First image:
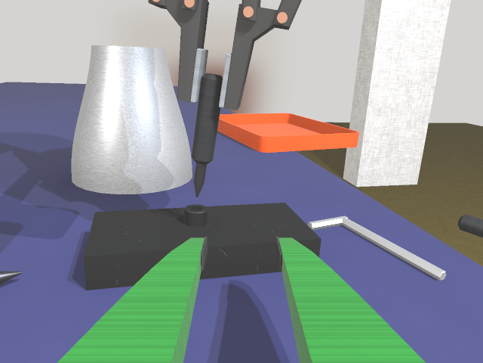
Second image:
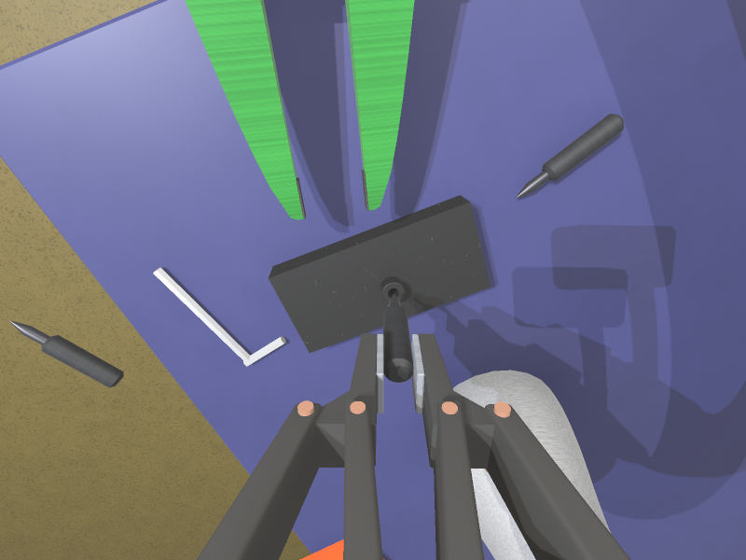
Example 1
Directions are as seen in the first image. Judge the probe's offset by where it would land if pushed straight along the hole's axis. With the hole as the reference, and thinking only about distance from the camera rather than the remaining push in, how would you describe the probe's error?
Closer to the camera than the target
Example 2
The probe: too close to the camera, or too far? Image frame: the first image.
Too close
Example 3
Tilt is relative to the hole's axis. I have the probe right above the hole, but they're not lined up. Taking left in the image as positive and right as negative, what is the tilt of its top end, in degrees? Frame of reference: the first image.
-6.7°
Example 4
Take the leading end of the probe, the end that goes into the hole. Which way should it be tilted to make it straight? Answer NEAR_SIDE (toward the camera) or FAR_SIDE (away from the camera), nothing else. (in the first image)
NEAR_SIDE
